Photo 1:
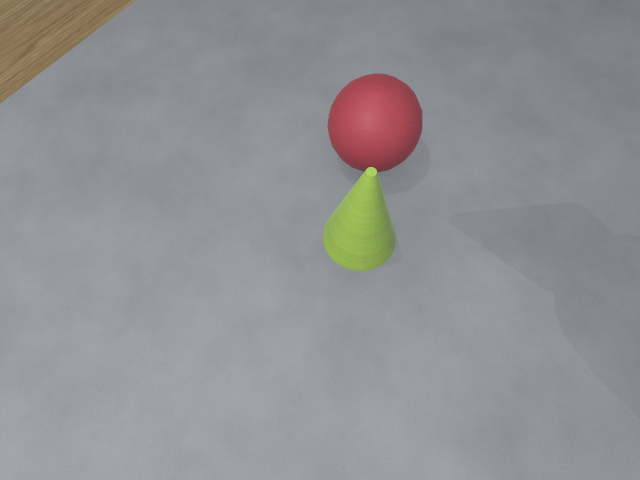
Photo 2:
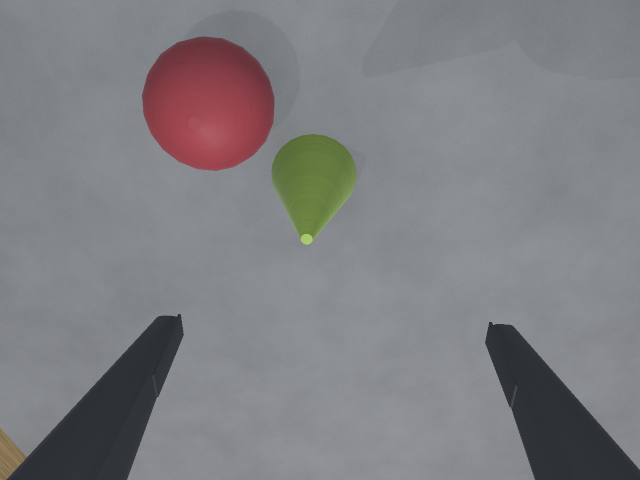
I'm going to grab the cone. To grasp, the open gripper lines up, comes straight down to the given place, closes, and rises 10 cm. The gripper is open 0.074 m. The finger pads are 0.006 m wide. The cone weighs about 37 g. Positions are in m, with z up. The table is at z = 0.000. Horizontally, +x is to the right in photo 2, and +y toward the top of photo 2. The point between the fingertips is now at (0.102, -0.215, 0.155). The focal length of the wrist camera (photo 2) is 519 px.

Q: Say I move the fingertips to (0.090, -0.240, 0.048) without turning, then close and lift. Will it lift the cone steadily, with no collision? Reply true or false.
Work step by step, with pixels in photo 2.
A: Open fingertips: (225, 218) and (390, 222)
Their height above the table: 0.048 m
Way in: clear.
The fingers overlap it by 0.022 m from their tips.
Width at the pads: 0.016 m
Once gripped, the pads press on it about 15° from head-on.
Weight: about 37 g
Center of mass: (312, 190), 0.003 m horizontally from the middle of where it's gripped
The pads can hold that.
Answer: true

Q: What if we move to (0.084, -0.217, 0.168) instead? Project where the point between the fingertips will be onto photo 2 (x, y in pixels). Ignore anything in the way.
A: (250, 368)
